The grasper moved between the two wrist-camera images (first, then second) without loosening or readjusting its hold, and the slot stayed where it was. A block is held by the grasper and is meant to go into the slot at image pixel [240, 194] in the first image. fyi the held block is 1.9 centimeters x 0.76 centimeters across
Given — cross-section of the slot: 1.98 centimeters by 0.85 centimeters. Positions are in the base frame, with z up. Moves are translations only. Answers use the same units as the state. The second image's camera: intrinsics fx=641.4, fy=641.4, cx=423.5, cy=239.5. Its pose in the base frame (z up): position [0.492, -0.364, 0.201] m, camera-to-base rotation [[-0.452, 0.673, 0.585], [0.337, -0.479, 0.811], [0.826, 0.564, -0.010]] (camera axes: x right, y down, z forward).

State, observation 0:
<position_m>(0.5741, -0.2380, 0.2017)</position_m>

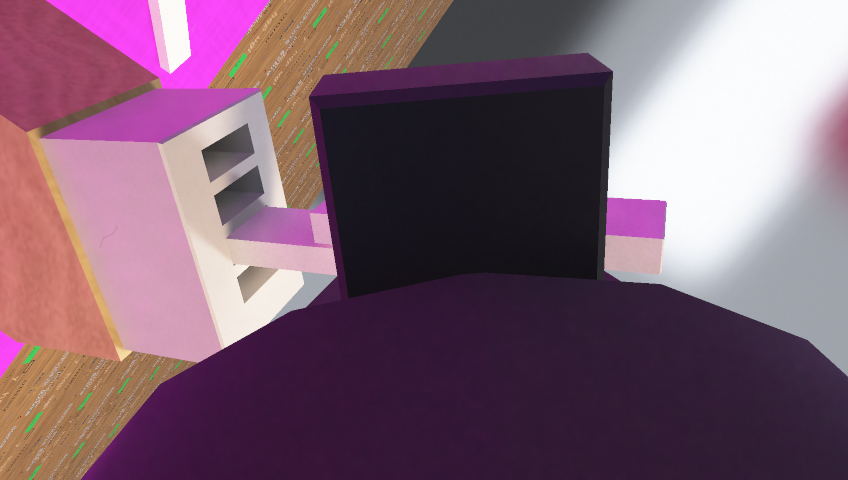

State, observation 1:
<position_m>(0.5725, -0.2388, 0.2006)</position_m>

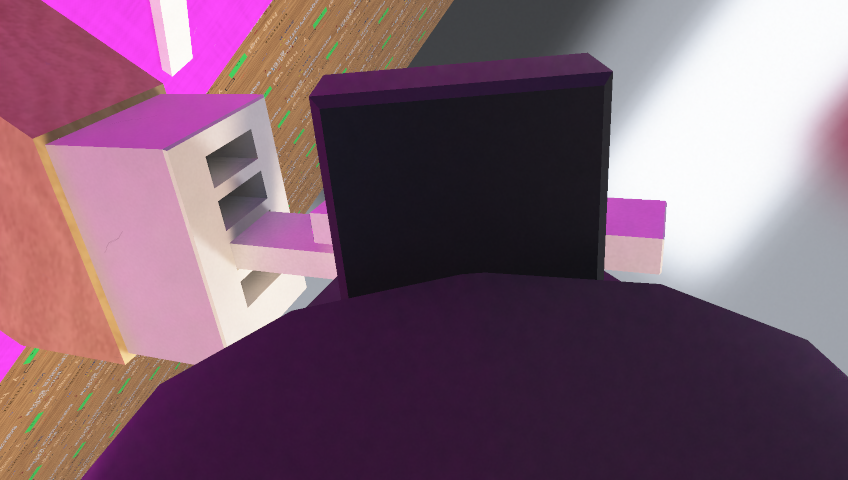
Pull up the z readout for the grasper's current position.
0.2006 m
